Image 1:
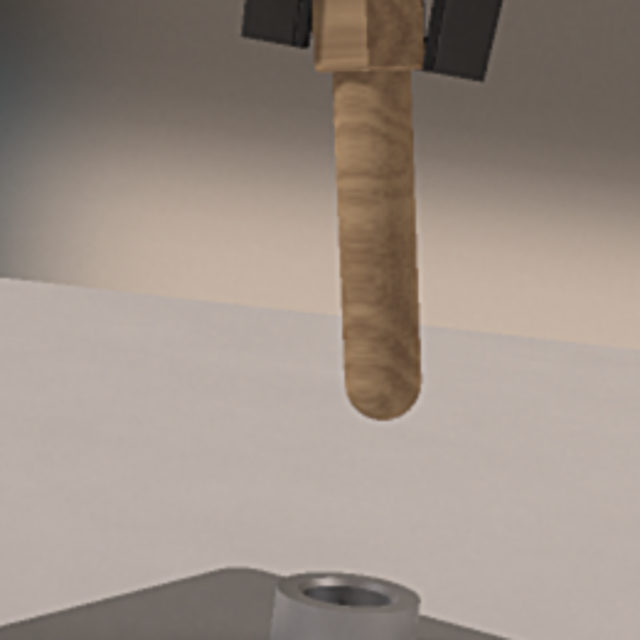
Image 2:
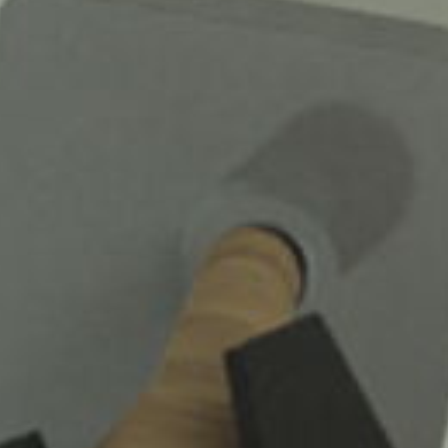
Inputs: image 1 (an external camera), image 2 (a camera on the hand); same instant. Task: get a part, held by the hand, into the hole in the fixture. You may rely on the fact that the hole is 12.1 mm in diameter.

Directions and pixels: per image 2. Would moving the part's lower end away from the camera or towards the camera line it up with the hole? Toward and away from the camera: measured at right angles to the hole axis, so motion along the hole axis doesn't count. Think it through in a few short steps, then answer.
Image 2: leading end at x=255, y=261, hole at x=260, y=275
Image 1: leading end at x=384, y=419, hole at x=348, y=592
Let g be the gap along the axis, d the offset away from image 2's camera, and s the offset to the right in image 2
s ≈ -0.4 mm
In image 2 it looks -1.5 mm out along the axis: 0.32 g + 0.95 d = -1.5
In image 1 it looks 23.8 mm out along the axis: 0.96 g - 0.25 d - 0.07 s = 23.8
Solving: g = 22.4 mm, d = -9.1 mm
Answer: away
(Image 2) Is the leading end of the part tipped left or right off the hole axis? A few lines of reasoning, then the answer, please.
Leading end at x=255, y=261
30 mm back along its center line: x=217, y=383
If it were straight, that would be at x=266, y=370
The difference has a component of 49.6 px left
At about 11.03 px/mm, that's 49.6 / 11.03 = 4.5 mm
Its rear end leans asin(4.5 / 30) = 9° that way, so its leading end points right
Answer: right
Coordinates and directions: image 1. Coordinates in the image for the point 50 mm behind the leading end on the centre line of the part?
x=370, y=52
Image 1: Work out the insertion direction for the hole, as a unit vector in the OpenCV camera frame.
[-0.12, 0.99, 0.12]
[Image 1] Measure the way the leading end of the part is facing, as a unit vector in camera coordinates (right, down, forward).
[0.03, 0.99, 0.12]
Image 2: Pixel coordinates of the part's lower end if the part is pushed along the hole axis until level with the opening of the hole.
x=249, y=202
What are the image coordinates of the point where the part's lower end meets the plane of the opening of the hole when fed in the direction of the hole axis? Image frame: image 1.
x=365, y=576
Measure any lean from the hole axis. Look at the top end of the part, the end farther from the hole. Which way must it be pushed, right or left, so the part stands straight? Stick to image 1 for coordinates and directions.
Right
